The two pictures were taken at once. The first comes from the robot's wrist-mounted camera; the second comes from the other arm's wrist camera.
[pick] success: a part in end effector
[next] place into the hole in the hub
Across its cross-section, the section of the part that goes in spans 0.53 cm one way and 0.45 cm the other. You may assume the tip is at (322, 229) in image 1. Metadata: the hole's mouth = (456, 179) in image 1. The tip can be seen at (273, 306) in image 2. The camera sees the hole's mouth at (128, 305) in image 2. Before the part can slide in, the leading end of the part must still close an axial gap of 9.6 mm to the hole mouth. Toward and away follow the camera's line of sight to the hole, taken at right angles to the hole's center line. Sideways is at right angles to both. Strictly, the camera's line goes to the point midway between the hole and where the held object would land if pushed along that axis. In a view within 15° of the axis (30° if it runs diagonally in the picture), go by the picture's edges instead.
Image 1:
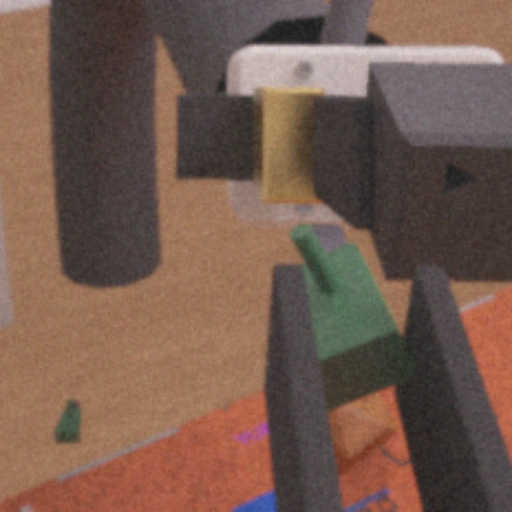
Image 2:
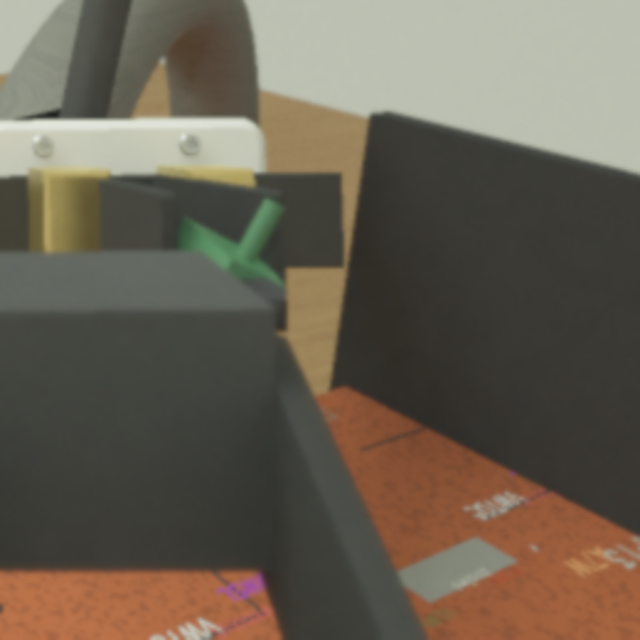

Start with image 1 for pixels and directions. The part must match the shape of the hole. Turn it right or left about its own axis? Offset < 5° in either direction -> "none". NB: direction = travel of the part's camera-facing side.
Right

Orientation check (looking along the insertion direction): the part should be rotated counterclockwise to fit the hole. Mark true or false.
False

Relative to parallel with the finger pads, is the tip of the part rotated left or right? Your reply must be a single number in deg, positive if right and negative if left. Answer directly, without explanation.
0

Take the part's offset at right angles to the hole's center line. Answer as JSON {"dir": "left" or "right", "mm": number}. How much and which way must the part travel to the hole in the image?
{"dir": "right", "mm": 21.4}

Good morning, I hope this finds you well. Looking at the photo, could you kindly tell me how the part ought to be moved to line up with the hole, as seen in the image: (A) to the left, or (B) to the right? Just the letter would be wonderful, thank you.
B

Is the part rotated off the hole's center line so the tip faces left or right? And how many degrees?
0°

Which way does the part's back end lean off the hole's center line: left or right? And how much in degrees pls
0°
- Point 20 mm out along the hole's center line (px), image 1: (496, 256)
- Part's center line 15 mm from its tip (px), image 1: (338, 293)
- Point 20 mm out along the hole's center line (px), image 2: (98, 267)
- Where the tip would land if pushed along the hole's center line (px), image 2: (300, 327)
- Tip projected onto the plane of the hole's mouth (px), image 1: (313, 194)
